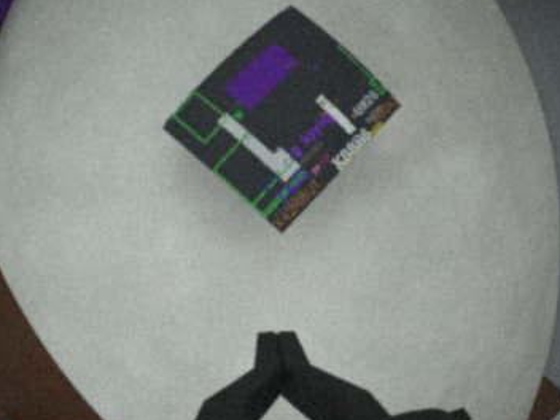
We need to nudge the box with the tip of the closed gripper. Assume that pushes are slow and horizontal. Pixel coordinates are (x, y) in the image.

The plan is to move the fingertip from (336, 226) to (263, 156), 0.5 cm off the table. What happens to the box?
It slides, and turns clockwise by about 35° (seen from above).
